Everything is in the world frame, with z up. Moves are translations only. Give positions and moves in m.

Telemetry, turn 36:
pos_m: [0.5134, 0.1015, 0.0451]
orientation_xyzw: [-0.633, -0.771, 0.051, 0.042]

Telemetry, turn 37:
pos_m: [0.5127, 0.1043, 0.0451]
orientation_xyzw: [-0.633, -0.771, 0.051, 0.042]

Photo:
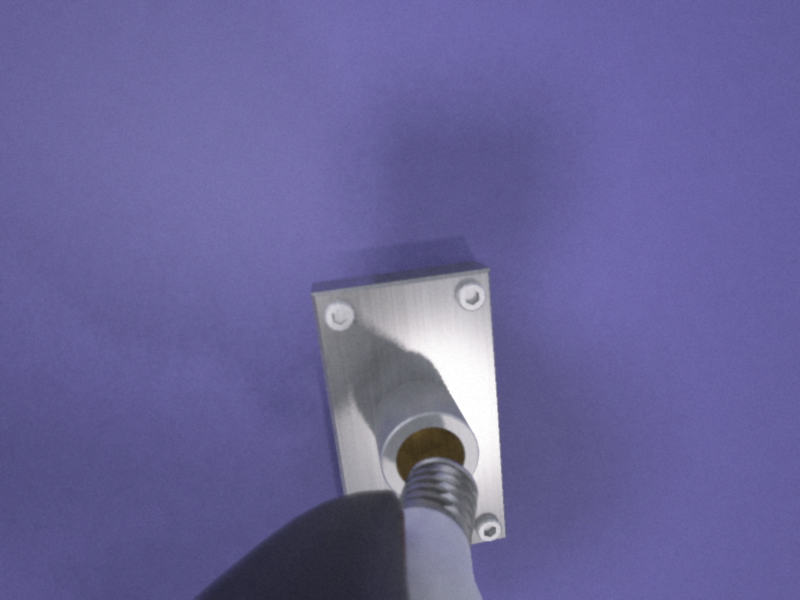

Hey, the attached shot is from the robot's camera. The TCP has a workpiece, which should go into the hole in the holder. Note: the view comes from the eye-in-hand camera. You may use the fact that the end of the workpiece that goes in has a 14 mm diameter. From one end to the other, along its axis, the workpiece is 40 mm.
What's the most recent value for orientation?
[-0.633, -0.771, 0.051, 0.042]

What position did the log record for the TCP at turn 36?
[0.5134, 0.1015, 0.0451]

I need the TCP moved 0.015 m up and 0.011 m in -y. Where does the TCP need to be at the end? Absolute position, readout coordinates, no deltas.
[0.5127, 0.0933, 0.0601]
